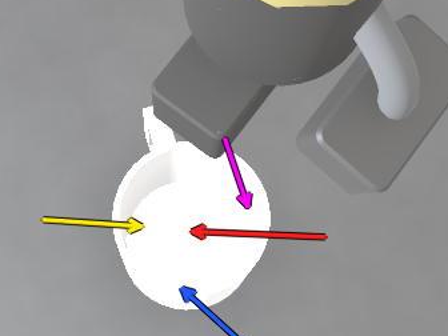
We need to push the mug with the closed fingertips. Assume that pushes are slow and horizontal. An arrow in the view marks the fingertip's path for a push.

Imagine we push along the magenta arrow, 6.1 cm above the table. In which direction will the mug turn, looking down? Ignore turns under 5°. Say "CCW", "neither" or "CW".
CW
